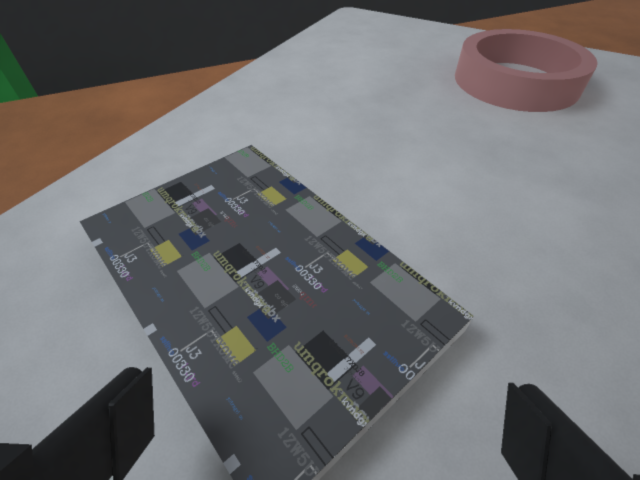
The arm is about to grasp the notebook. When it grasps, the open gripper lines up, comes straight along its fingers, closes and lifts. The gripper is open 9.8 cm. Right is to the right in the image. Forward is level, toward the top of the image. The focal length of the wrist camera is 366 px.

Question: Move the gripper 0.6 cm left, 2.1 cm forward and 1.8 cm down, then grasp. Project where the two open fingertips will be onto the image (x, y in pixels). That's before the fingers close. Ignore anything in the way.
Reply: (171, 357) and (446, 368)

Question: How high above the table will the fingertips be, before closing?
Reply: 1.2 cm

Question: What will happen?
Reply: A finger hits the notebook on the way in.

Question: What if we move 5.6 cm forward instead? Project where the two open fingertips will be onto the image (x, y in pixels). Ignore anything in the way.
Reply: (198, 250) and (453, 259)
